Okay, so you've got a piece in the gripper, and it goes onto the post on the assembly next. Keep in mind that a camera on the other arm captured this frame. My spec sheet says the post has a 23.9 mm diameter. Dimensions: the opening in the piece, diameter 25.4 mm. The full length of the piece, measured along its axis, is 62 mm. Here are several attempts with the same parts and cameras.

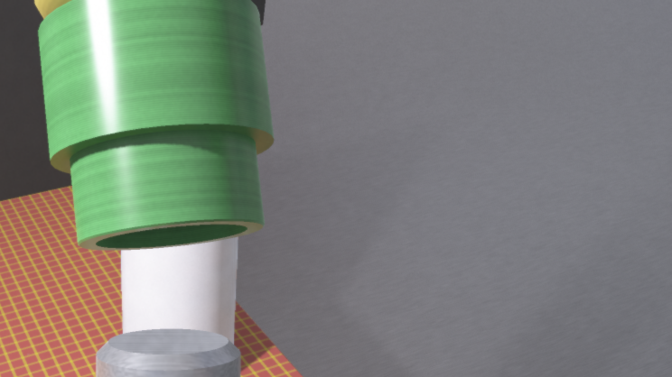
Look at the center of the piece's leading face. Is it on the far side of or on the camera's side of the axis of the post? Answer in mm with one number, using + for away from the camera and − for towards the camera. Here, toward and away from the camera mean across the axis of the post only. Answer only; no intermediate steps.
+3
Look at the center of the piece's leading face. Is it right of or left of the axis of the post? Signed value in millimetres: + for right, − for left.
+1
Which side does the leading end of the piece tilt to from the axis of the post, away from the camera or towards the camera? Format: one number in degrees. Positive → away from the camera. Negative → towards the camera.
-12.2
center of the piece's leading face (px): [171, 237]
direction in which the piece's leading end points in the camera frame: [0.11, 0.99, -0.09]

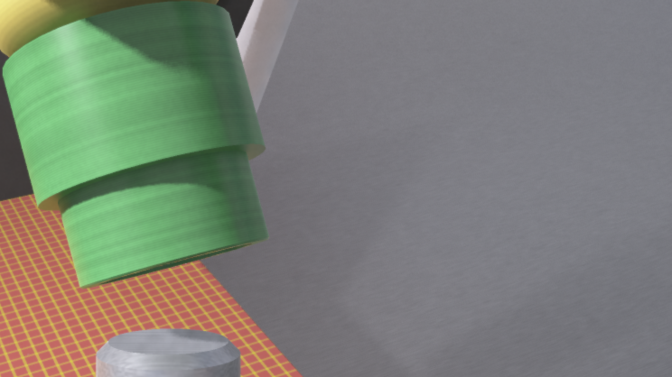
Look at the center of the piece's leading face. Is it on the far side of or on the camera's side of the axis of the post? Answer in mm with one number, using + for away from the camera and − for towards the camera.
-3
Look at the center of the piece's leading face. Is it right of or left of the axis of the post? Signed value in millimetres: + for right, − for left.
+1
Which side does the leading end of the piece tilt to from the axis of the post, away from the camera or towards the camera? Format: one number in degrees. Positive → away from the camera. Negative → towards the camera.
-8.7
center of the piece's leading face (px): [175, 264]
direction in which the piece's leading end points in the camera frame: [0.26, 0.97, -0.02]
